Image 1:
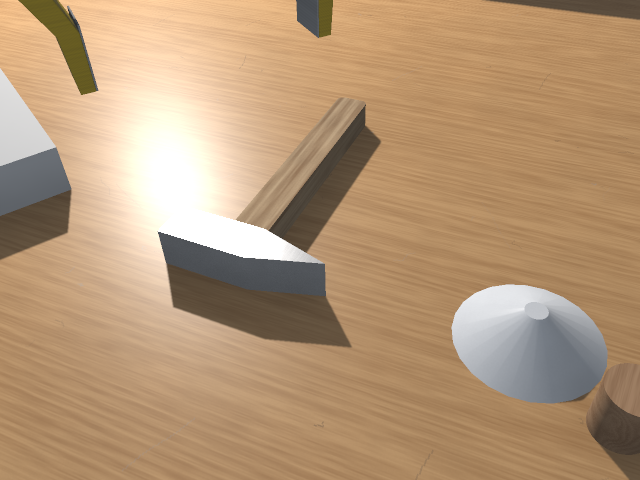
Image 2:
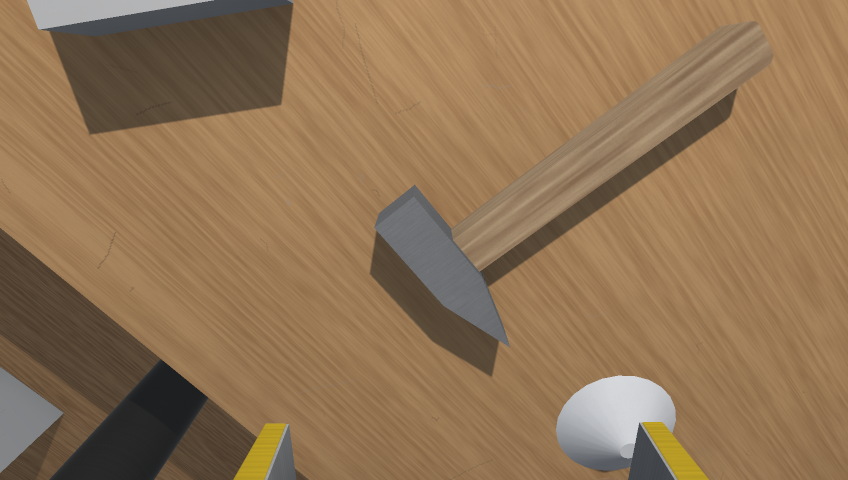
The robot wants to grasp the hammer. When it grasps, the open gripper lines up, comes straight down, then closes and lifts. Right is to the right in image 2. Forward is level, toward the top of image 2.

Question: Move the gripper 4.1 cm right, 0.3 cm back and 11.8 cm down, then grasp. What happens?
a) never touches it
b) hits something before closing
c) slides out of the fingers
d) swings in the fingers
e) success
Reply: b

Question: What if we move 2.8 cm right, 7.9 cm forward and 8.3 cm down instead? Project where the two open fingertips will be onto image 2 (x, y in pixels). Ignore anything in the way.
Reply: (406, 116) and (645, 115)

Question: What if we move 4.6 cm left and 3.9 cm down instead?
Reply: (190, 364) and (450, 363)

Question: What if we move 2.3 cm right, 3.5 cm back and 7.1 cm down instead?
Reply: (396, 388) and (602, 387)

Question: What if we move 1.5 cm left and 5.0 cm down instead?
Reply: (290, 347) and (534, 346)
